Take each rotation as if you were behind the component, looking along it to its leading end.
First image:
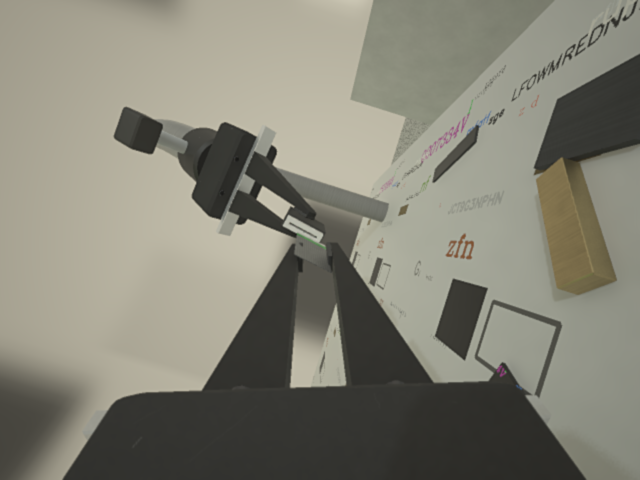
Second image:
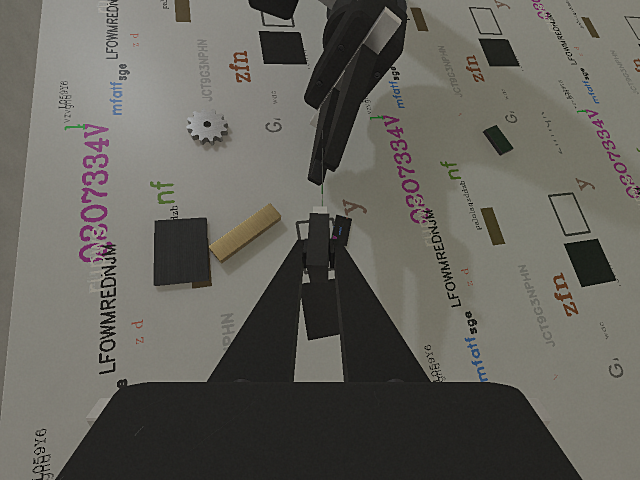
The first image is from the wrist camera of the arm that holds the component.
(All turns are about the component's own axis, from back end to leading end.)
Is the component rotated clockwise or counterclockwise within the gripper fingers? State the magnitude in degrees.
29.6° clockwise
